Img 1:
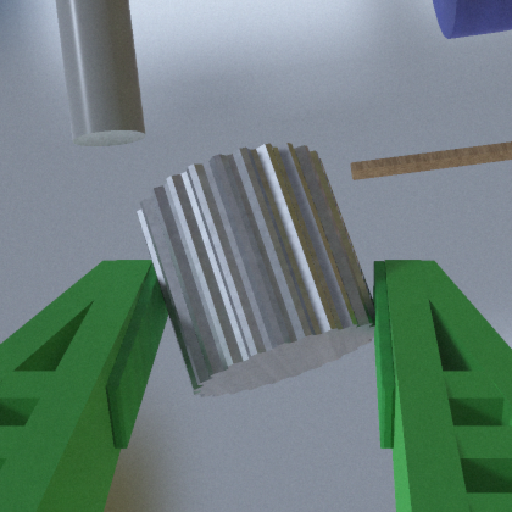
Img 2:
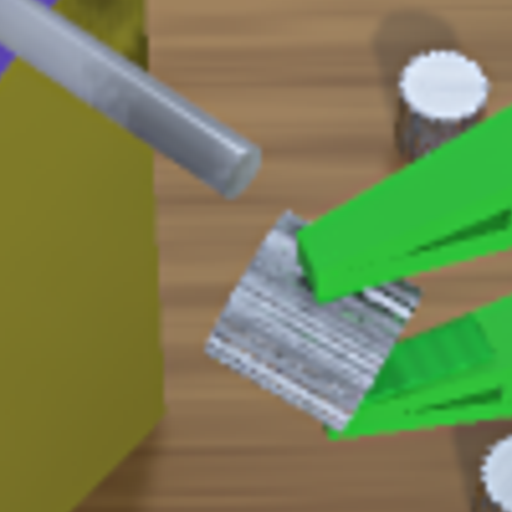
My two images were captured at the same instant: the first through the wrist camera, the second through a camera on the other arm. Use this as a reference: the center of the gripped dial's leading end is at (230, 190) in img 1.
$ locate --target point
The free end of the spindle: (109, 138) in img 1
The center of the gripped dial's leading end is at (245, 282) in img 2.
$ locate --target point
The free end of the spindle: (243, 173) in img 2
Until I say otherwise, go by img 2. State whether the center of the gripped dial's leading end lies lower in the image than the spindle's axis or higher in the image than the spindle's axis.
Lower
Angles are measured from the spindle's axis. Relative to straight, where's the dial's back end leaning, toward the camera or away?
It's leaning away from the camera.
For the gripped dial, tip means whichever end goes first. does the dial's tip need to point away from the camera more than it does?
yes
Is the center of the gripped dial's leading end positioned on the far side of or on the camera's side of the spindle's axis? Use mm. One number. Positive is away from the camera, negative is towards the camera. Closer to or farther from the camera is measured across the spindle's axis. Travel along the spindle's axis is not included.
5.4
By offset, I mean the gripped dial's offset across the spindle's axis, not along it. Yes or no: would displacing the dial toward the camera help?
Yes
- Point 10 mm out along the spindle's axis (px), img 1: (123, 254)
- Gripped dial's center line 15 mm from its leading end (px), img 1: (283, 342)
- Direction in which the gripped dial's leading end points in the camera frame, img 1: [-0.33, -0.92, 0.22]
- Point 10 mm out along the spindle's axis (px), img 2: (319, 224)
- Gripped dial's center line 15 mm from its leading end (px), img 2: (367, 353)
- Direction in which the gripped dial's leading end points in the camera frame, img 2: [-0.86, -0.51, -0.01]
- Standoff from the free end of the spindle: 4.9 mm
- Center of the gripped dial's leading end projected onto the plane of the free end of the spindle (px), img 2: (210, 257)
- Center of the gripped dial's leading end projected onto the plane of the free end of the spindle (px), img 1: (223, 136)
